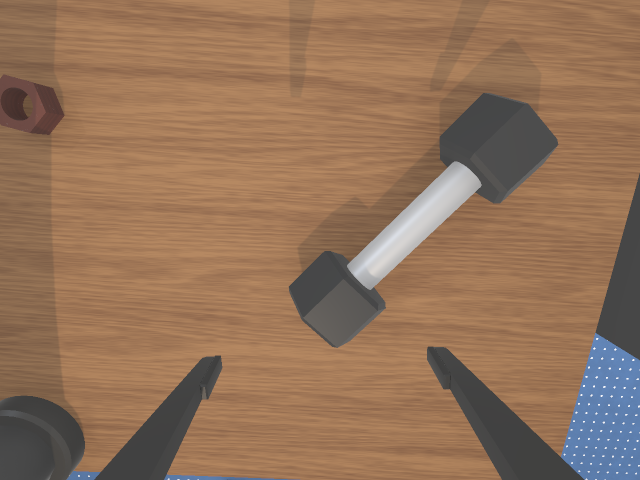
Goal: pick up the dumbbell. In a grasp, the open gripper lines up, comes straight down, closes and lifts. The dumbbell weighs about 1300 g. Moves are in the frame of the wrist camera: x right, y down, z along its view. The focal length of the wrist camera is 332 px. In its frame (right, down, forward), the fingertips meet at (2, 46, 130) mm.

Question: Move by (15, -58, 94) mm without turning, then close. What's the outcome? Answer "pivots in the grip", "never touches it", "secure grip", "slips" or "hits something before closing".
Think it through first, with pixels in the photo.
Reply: Open fingertips: (285, 223) and (404, 218)
Their height above the table: 30 mm
Way in: a finger hits the dumbbell at (416, 224).
Answer: hits something before closing

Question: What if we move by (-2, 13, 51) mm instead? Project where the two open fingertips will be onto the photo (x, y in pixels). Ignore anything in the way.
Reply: (245, 350) and (392, 344)

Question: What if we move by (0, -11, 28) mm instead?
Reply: (239, 316) and (407, 309)

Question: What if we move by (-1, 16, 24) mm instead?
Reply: (234, 377) and (407, 370)

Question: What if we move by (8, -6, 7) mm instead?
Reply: (246, 339) and (441, 331)
